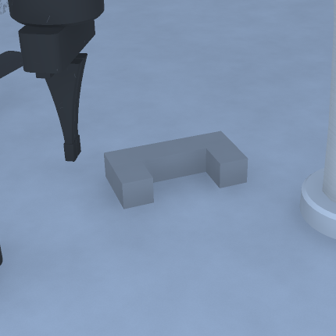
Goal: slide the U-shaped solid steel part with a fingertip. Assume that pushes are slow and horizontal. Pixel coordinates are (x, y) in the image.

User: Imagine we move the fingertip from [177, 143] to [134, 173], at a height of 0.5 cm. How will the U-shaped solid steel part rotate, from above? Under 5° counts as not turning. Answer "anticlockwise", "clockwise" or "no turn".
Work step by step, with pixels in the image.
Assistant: In the image, it goes mostly left.
The center of mass is at [173, 164]. Projected to the push's height, it's at [173, 172].
The push's line passes above the center of mass.
Pushing left, above the center of mass, turns it counterclockwise.
Answer: anticlockwise
